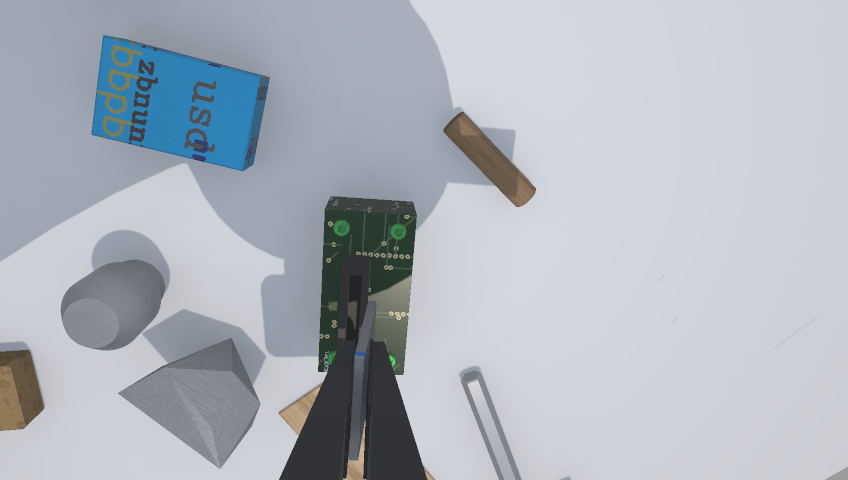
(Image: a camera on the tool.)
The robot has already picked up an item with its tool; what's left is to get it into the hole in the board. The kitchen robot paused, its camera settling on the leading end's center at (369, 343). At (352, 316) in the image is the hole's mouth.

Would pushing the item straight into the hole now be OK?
No. Tilt the item's tail end 4° right, pivoting on its leading end. Shift the item 5.3 mm left and 2.8 mm away from the camera. Then guide it straight in.
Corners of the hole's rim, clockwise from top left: (348, 274), (362, 275), (357, 355), (344, 355)
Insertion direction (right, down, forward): [-0.07, -0.26, 0.96]
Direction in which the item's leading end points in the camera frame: [0.00, -0.25, 0.97]
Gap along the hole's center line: 24.3 mm
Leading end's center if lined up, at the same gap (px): (348, 352)
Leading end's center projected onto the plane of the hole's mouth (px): (371, 308)
